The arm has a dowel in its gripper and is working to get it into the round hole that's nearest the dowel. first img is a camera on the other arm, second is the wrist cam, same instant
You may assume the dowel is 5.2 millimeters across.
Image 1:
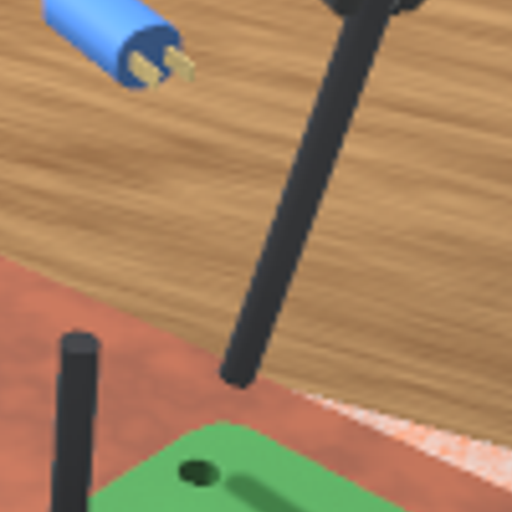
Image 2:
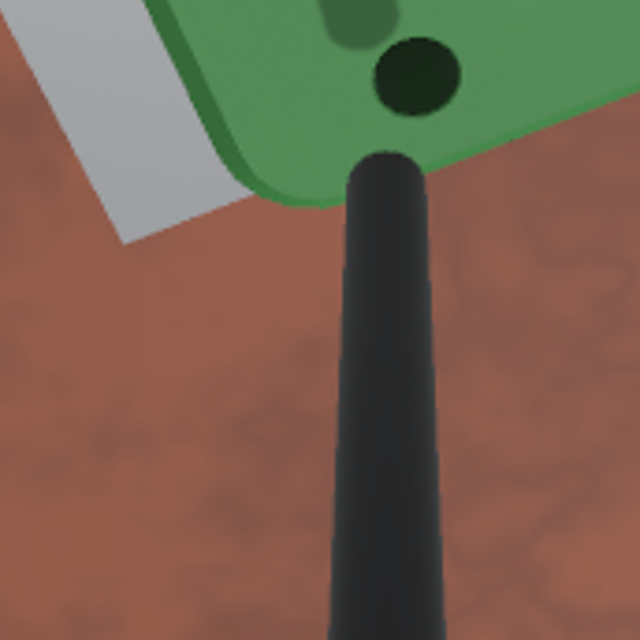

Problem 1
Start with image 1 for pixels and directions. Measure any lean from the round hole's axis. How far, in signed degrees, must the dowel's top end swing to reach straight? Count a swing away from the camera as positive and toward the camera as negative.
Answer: +4°
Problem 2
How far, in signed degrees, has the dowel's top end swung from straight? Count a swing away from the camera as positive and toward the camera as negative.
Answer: -4°
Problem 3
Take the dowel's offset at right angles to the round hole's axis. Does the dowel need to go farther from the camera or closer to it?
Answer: Closer to the camera, by 1.9 mm.
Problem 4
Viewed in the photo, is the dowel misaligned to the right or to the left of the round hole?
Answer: Right
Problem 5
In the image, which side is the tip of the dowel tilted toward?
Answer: Left
